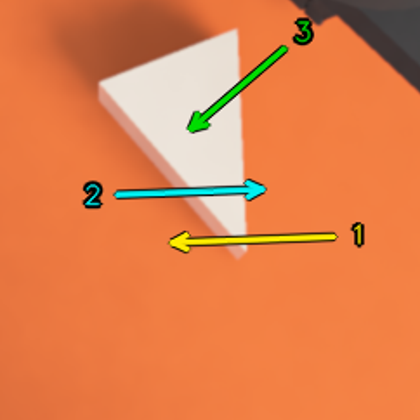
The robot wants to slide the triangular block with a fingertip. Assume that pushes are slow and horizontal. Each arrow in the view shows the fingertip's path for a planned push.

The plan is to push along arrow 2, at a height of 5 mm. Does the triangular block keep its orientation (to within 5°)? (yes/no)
no
